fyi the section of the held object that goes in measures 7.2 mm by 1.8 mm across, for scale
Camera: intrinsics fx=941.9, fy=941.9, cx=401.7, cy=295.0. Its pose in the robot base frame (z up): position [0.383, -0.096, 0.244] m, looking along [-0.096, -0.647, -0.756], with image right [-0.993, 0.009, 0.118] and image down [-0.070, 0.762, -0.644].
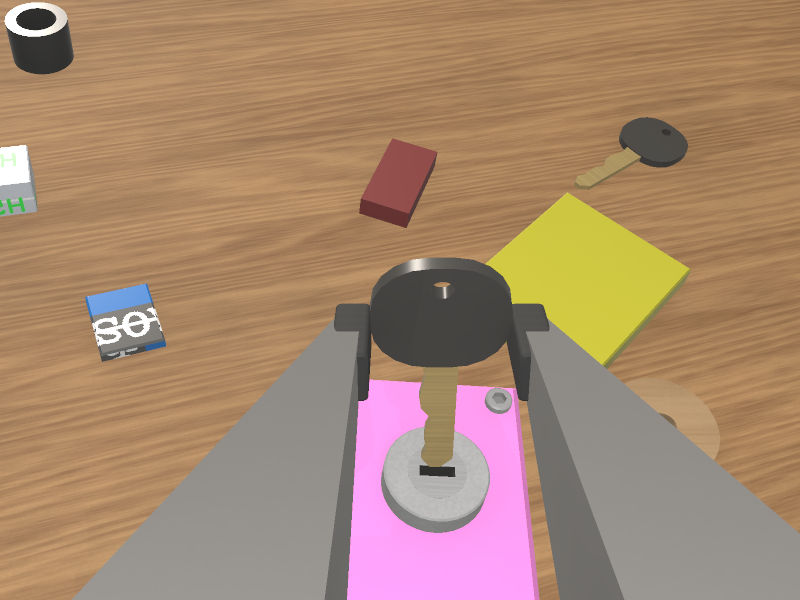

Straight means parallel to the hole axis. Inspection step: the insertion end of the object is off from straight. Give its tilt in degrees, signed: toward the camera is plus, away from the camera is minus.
3°
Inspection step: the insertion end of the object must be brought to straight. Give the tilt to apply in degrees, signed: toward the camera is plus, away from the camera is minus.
-3°
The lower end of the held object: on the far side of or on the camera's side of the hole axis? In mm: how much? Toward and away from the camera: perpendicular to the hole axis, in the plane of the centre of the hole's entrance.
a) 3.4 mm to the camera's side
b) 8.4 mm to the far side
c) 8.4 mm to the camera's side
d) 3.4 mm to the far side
a
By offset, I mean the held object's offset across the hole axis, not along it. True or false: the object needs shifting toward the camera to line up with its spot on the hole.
False
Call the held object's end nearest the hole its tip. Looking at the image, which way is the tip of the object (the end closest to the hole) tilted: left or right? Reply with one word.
right
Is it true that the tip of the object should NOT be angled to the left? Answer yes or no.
no
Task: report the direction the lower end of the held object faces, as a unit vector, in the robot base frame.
[-0.12, 0.09, -0.99]
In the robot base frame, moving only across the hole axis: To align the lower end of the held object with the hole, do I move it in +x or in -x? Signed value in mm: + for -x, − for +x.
1.9
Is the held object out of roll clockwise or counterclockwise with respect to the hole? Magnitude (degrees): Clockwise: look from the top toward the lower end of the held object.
clockwise, 1°
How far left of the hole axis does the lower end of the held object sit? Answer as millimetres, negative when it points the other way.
1.0
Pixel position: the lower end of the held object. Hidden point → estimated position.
[434, 463]
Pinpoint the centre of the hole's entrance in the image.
[437, 471]
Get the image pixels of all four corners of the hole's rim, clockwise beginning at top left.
[419, 465], [454, 467], [455, 477], [419, 475]
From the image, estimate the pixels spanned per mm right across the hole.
4.6
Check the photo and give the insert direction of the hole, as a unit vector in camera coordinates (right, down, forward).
[-0.12, 0.64, 0.76]
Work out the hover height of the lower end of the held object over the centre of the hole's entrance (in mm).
8.5 mm
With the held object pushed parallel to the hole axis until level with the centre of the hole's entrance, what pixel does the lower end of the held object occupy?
[429, 483]
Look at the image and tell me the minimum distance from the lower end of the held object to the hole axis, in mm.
3.6 mm
